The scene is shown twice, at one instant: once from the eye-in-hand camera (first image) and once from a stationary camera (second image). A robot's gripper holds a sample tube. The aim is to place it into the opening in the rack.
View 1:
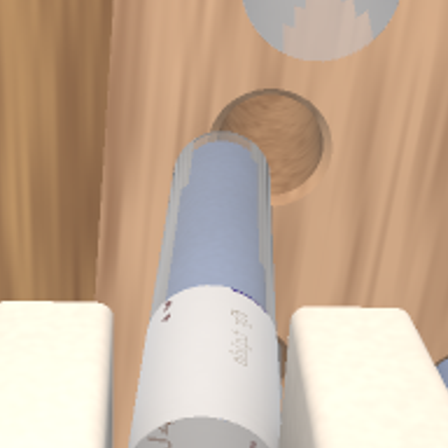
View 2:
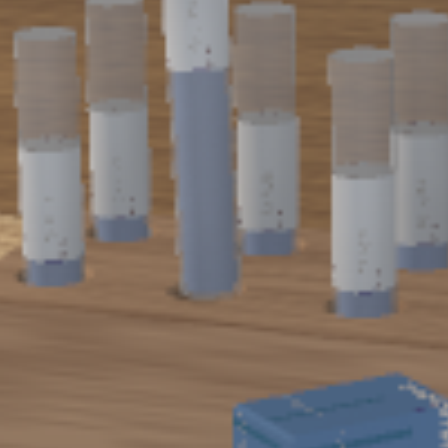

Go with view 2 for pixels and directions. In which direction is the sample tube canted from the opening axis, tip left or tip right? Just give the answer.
Right
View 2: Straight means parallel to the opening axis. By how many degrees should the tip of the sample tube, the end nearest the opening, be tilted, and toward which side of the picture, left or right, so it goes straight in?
2° to the left
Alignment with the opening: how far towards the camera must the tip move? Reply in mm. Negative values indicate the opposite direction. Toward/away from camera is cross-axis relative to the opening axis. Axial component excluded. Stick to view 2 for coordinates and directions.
-5.3
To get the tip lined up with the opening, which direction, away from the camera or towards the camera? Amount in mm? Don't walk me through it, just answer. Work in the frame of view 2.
5.3 mm away
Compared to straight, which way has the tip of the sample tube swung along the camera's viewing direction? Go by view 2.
Toward the camera
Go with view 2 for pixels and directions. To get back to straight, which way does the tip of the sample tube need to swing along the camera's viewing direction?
Away from the camera
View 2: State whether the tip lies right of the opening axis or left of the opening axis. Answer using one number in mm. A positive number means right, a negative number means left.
0.8
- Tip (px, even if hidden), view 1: (221, 174)
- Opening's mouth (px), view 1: (269, 149)
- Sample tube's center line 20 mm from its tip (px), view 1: (216, 255)
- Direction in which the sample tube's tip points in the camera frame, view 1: [0.06, -0.49, 0.87]
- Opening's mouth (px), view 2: (206, 290)
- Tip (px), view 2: (211, 292)
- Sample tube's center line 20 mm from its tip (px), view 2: (204, 168)
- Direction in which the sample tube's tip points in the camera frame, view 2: [0.06, 0.95, 0.31]
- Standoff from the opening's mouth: 1.3 mm
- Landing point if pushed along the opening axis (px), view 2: (211, 299)
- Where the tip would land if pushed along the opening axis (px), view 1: (222, 169)
